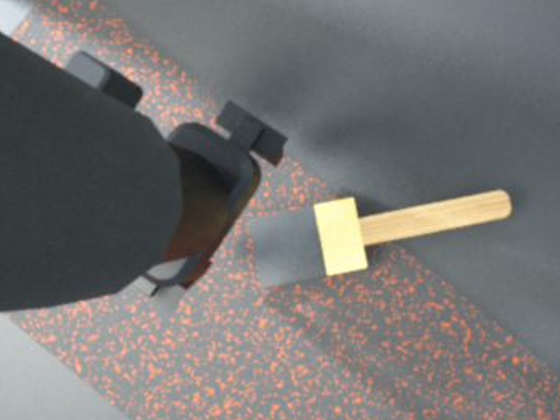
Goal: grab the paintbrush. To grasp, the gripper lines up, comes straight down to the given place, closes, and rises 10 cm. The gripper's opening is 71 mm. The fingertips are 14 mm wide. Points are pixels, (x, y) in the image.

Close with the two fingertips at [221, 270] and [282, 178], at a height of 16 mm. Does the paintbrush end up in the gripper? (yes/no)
no
